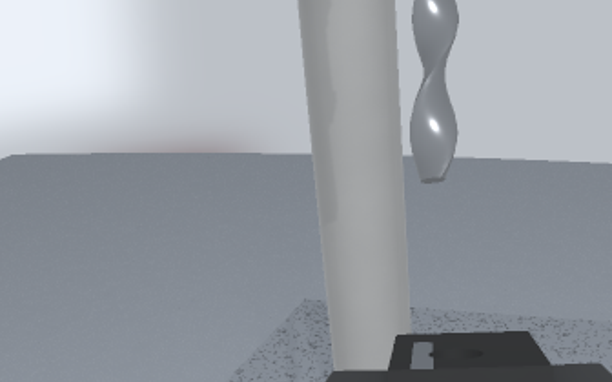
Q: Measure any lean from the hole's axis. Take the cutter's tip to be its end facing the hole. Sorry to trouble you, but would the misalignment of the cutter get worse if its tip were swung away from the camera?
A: No

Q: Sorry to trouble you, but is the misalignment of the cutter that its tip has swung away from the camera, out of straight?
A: No

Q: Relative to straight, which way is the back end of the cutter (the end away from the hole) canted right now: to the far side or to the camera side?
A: Far side

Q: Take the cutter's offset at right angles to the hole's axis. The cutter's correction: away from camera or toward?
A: Toward the camera.

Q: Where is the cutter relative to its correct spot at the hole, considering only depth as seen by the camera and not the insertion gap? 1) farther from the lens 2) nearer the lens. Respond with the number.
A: 1

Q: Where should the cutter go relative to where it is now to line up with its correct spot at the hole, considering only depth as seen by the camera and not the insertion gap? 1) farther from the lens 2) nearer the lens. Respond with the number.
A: 2

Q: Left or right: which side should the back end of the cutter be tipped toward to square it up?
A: Left

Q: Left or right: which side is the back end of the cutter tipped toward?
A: Right

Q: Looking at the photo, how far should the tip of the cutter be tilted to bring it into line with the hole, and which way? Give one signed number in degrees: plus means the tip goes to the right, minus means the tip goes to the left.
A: 2.2°

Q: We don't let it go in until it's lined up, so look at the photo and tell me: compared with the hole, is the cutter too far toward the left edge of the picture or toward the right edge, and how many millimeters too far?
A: Toward the left edge, 2.8 mm

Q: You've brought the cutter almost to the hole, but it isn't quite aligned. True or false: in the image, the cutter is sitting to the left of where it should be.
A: True
